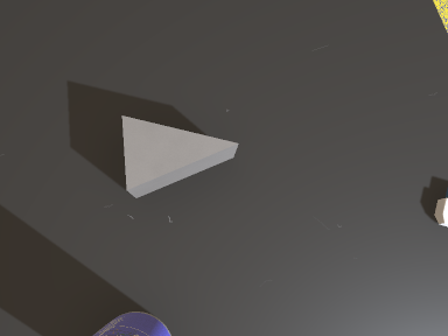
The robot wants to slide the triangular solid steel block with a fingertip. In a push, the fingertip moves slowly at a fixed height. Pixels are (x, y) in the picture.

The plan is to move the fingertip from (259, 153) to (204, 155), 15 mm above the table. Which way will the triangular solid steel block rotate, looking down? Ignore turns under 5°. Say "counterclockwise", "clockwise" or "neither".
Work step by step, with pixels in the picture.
In the picture, it goes mostly left.
The center of mass is at (165, 156).
The push's line passes through the center of mass.
Pushing left, through the center of mass, slides it with almost no turn.
Answer: neither
